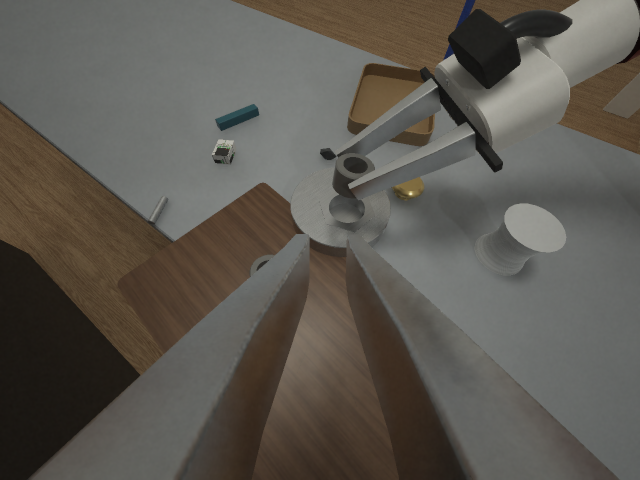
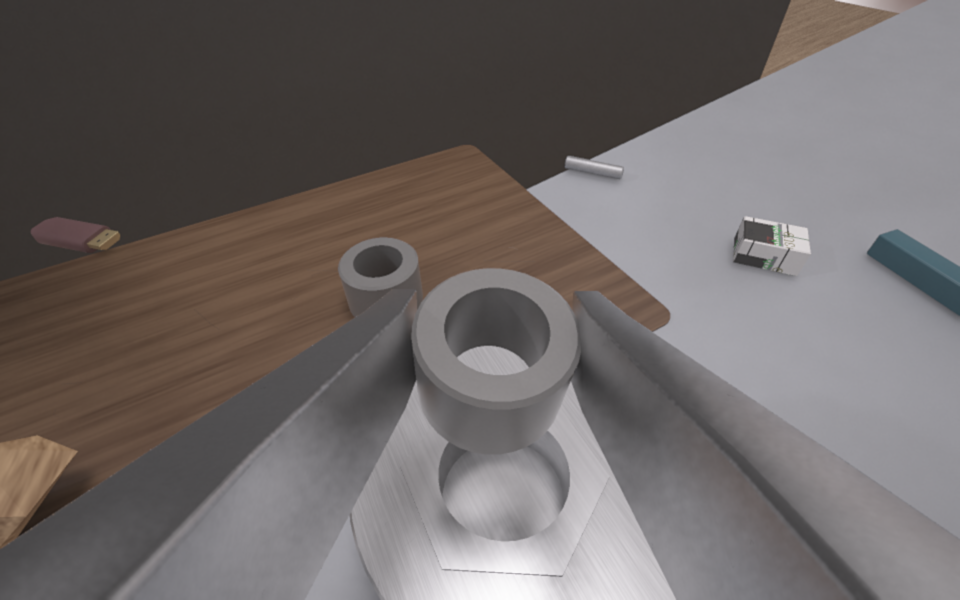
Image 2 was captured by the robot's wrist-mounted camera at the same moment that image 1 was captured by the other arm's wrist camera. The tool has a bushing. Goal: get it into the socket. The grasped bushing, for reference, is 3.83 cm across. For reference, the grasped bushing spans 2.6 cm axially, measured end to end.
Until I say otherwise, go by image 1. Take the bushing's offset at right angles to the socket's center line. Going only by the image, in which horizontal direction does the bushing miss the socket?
Leftward

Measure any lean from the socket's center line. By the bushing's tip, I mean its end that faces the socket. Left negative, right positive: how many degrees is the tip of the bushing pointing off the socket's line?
-3.6°

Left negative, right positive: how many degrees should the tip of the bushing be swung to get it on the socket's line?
3.6°

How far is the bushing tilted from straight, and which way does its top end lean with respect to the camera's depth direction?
5.8 degrees, top end away from the camera

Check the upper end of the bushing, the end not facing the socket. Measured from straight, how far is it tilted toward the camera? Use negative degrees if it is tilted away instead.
-5.8°

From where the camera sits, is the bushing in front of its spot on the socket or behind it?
in front

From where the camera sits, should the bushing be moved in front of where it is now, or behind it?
behind
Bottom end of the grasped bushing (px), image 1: (350, 184)
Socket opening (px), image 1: (346, 207)
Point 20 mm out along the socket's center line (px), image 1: (348, 197)
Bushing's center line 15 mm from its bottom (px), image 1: (353, 173)
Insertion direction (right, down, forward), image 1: [-0.02, 0.50, 0.87]
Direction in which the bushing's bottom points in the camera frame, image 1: [-0.10, 0.57, 0.81]
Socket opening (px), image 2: (503, 471)
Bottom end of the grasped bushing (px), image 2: (489, 383)
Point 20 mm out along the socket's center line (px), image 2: (505, 441)
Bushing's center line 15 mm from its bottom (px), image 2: (493, 353)
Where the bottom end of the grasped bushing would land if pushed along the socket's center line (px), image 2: (489, 462)
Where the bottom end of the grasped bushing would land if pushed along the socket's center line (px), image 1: (345, 211)
